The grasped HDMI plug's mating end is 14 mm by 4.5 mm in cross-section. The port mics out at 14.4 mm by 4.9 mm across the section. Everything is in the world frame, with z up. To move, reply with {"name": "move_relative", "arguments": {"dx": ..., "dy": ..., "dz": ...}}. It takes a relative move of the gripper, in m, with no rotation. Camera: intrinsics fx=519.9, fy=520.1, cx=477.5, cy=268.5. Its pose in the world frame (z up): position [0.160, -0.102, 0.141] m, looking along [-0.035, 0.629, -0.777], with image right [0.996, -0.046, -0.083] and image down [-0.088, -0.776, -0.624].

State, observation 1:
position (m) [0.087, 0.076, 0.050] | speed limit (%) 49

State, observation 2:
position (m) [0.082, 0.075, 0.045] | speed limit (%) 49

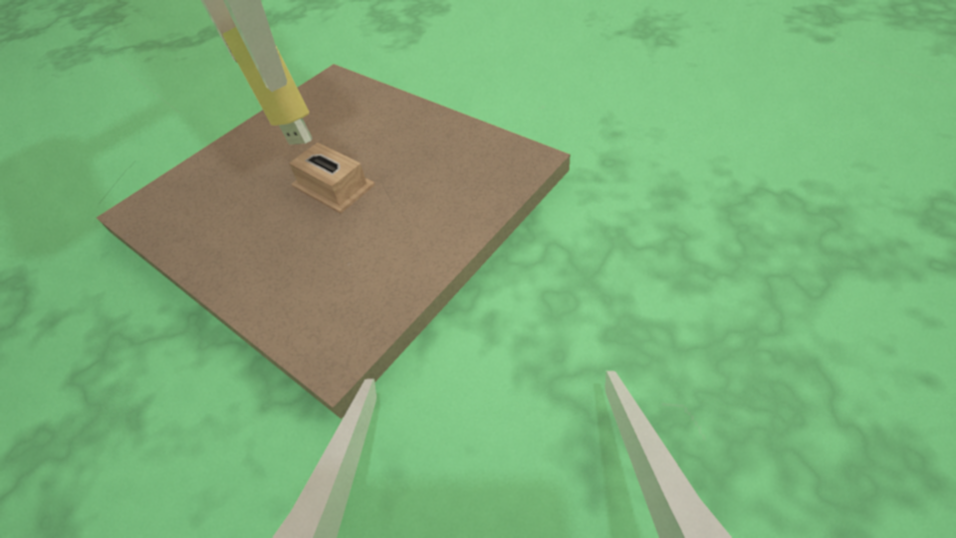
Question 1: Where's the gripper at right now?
[0.082, 0.075, 0.045]
